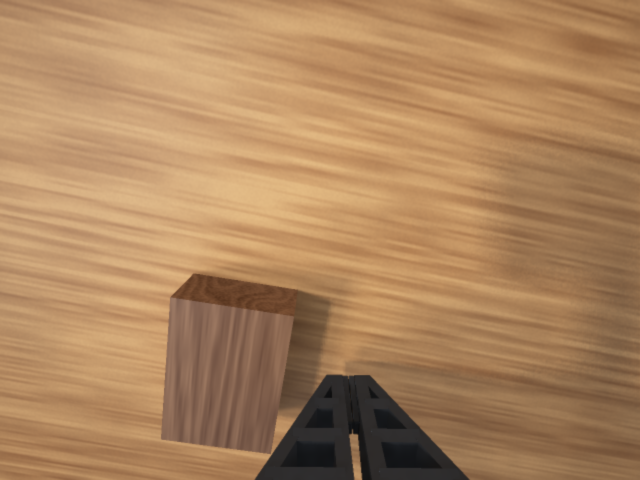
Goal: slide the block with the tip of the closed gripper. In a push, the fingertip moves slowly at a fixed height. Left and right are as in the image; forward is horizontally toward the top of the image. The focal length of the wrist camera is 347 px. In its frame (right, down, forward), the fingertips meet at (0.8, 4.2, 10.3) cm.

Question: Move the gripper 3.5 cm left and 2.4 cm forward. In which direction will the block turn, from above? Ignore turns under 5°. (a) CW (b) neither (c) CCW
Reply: c
